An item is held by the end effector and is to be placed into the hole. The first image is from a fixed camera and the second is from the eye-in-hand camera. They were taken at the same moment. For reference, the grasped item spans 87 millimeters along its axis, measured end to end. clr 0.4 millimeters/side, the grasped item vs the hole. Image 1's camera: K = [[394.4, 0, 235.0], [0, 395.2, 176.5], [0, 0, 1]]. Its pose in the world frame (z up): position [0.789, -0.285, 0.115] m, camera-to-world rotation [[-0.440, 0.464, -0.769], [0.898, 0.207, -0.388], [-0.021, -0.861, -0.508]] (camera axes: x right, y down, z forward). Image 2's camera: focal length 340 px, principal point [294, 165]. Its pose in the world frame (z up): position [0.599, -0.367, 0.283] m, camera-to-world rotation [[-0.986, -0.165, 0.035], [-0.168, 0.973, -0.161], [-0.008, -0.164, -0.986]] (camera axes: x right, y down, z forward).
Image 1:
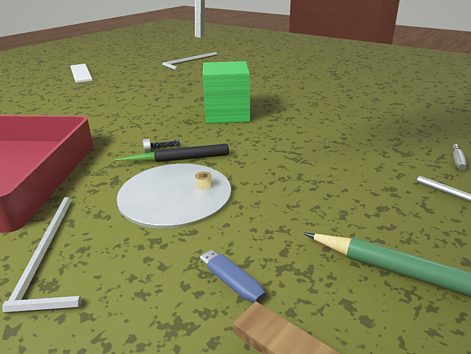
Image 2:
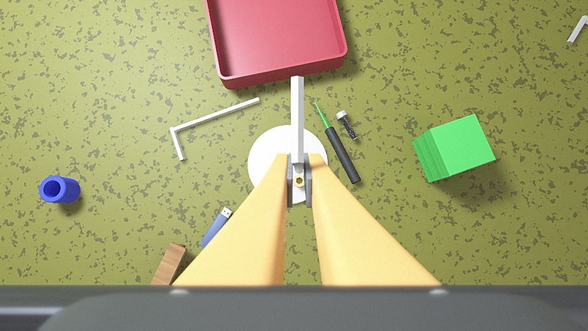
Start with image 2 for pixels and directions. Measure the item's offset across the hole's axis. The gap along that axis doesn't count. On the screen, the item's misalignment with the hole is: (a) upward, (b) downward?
(b) downward
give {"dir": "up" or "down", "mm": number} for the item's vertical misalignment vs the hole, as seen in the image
{"dir": "down", "mm": 3.9}
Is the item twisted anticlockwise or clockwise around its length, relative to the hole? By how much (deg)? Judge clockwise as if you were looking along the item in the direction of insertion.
Unclear from this view: somewhere between 2° clockwise and 36° anticlockwise. A closer look or another angle would help.
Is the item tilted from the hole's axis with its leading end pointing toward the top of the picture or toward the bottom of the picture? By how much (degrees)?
Up, 5°
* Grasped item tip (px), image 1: [199, 36]
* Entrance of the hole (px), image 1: [203, 175]
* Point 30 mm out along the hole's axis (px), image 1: [200, 132]
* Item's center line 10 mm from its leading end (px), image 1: [199, 16]
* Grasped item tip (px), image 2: [299, 170]
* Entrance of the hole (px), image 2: [299, 180]
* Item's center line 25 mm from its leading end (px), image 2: [299, 167]
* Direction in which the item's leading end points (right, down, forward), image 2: [0.02, 0.08, 1.00]
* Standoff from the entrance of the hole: 86.0 mm
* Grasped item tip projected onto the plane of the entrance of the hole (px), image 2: [298, 185]
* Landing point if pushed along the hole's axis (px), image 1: [208, 176]
